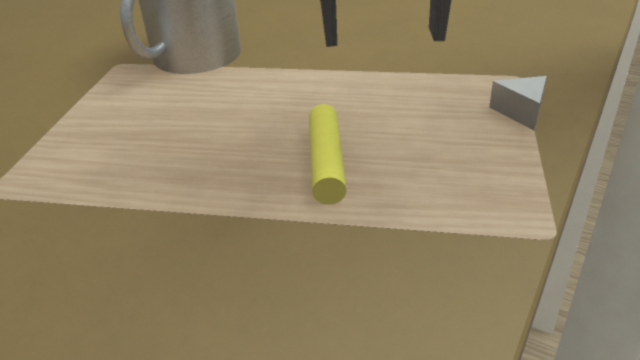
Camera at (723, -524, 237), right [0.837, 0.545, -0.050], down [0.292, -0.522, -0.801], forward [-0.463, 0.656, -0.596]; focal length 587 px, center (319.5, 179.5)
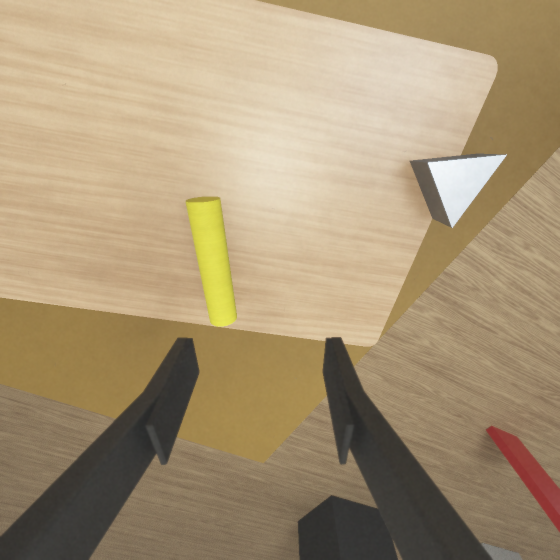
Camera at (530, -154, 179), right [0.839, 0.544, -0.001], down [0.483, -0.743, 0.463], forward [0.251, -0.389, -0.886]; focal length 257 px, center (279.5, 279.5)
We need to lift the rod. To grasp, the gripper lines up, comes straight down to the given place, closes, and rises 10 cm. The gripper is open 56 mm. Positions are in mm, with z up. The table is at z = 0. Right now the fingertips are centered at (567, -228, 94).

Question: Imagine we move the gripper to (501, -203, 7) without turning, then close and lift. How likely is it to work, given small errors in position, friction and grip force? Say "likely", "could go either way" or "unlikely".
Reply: likely

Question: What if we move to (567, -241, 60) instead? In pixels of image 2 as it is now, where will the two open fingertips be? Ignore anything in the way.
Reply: (204, 327) and (300, 326)

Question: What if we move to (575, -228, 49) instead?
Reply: (229, 306) and (322, 305)

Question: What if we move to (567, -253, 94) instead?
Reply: (174, 388) and (291, 388)

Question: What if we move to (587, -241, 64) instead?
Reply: (232, 346) and (328, 346)

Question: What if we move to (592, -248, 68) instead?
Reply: (233, 362) and (329, 362)

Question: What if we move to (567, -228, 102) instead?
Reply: (190, 369) and (326, 369)

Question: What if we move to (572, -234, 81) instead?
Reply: (207, 348) and (319, 347)

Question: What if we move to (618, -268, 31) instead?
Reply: (258, 355) and (331, 355)
